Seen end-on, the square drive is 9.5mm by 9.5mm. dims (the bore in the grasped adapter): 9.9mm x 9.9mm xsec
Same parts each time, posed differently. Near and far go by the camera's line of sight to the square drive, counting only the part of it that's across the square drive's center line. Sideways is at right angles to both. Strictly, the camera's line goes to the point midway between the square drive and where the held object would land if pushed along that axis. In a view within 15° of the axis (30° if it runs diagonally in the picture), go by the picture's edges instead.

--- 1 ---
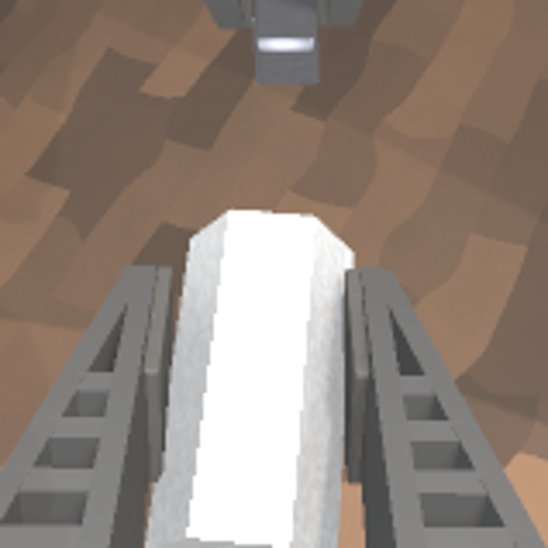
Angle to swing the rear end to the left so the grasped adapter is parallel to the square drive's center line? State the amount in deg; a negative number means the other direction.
-5

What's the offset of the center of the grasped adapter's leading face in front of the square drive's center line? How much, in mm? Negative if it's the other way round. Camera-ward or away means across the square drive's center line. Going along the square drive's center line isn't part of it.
-1.2

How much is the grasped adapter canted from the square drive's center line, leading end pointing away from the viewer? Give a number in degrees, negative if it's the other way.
-11
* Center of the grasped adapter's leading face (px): [272, 243]
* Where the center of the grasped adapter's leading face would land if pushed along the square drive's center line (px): [273, 72]

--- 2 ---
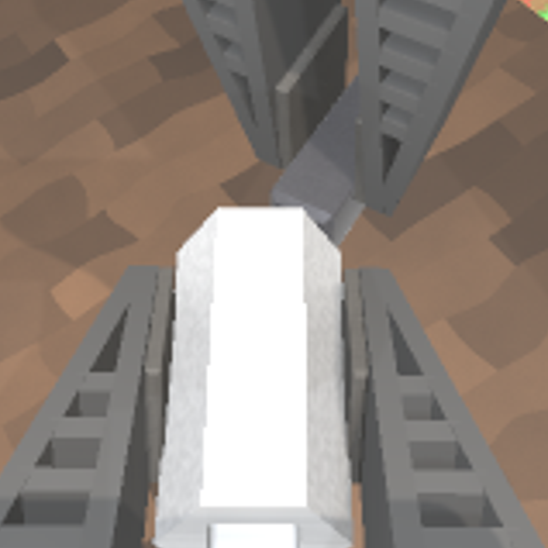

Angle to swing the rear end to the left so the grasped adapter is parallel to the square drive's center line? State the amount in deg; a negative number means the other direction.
28

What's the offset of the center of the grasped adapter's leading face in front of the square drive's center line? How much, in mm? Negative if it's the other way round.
-1.1
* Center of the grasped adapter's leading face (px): [259, 250]
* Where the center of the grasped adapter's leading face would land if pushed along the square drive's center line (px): [279, 222]

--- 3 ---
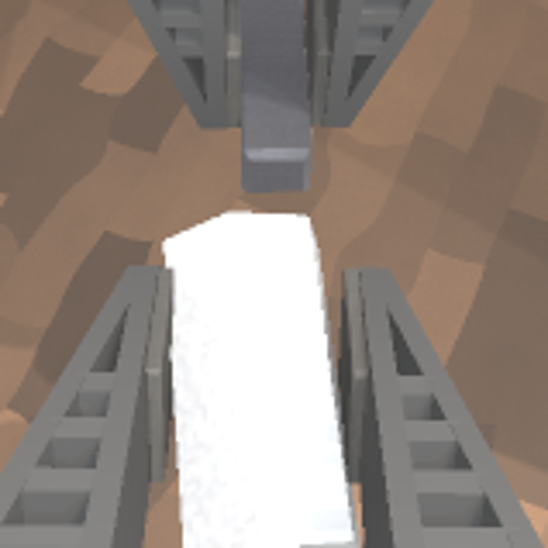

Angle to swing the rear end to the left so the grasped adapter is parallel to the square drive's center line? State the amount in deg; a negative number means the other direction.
5

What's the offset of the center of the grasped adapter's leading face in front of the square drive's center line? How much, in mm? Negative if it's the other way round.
-0.4

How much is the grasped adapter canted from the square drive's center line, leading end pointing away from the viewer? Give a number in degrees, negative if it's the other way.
-10
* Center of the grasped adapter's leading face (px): [242, 242]
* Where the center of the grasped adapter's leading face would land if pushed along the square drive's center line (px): [242, 179]

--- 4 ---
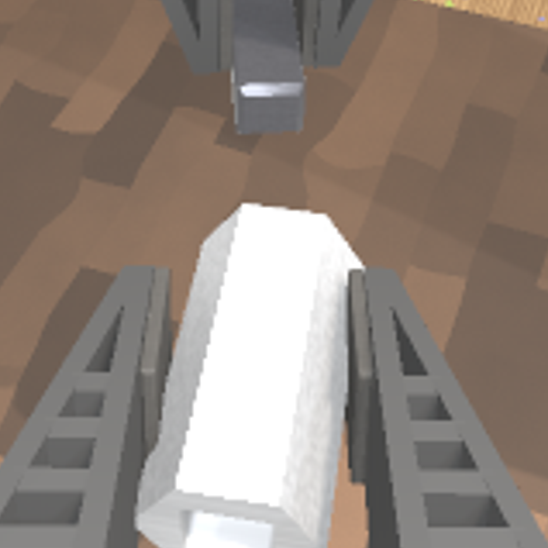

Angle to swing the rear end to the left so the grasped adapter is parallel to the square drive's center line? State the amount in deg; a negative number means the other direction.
-14

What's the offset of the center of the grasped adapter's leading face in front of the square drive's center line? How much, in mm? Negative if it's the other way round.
-8.9

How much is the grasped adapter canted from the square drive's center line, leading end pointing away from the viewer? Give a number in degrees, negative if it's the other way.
2
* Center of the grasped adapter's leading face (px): [283, 252]
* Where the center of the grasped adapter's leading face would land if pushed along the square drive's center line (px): [272, 157]

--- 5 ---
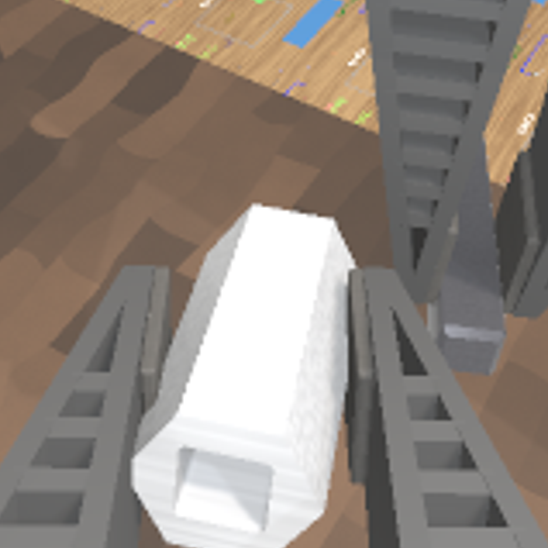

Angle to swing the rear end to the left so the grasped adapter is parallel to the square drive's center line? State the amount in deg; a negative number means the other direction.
-5

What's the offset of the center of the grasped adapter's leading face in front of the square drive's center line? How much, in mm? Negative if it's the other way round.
20.1

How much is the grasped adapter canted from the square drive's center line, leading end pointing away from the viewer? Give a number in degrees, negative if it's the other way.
11
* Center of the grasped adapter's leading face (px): [285, 267]
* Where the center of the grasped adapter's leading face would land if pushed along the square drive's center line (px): [286, 254]

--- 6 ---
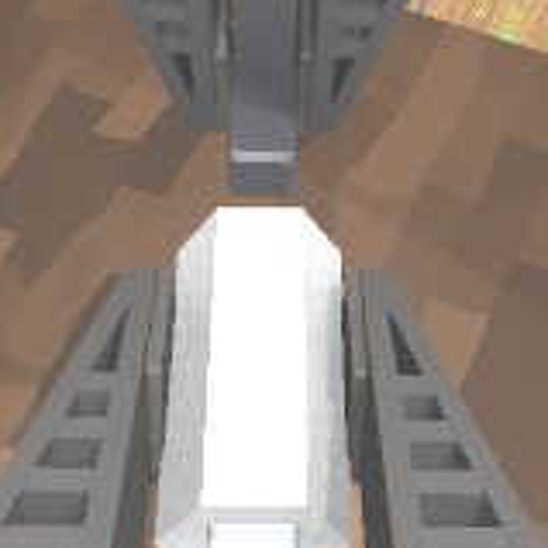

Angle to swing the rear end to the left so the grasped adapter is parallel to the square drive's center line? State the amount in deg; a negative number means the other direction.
0

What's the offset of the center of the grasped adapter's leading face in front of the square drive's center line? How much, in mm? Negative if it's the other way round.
0.0

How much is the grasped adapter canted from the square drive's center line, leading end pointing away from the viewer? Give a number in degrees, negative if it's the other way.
0
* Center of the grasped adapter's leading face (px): [259, 250]
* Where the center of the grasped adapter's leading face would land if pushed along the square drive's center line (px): [261, 179]
